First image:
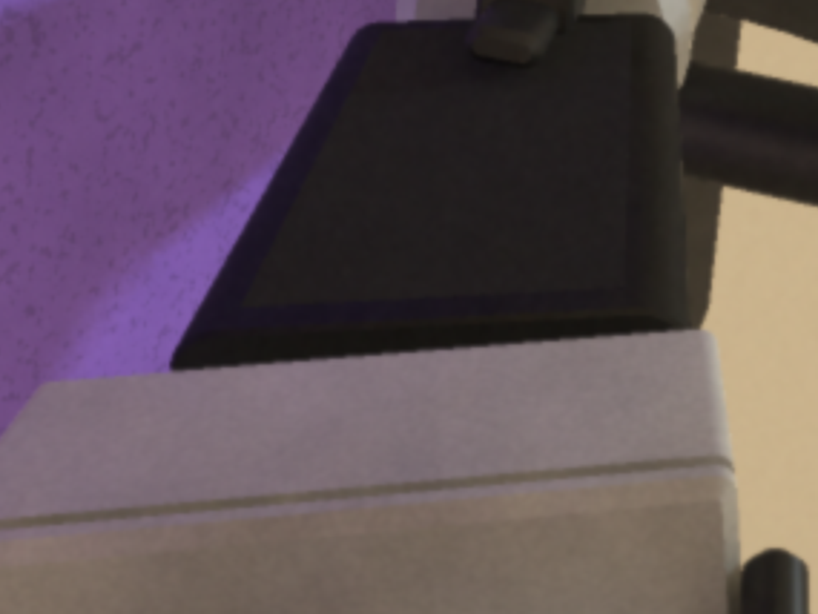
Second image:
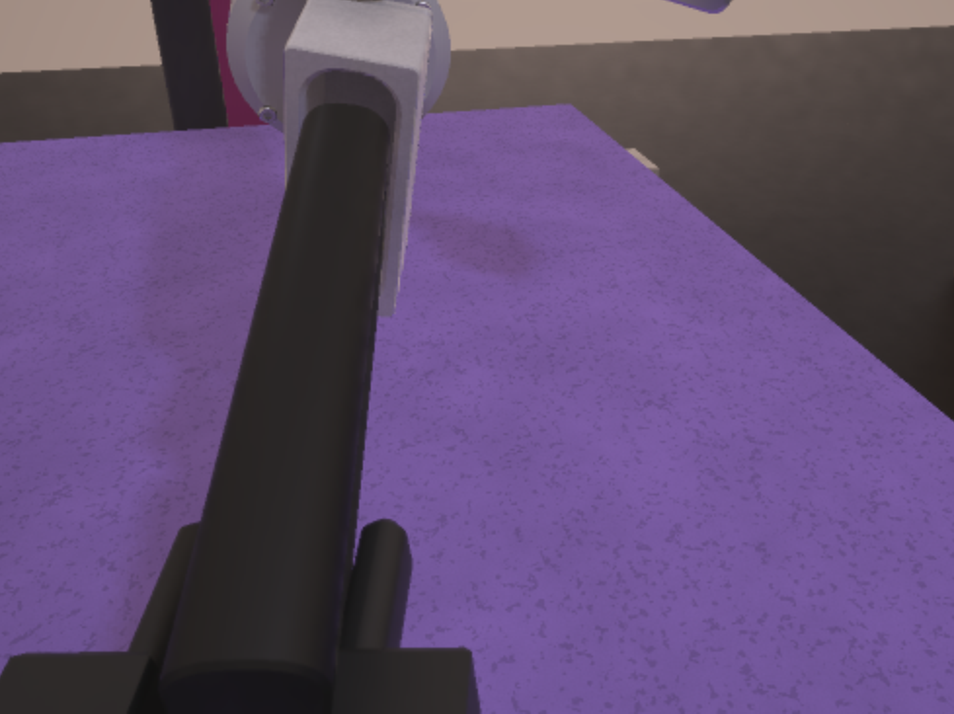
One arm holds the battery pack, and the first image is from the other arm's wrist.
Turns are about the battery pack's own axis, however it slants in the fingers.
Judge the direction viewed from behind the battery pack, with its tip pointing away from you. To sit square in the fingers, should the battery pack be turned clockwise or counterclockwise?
Counterclockwise
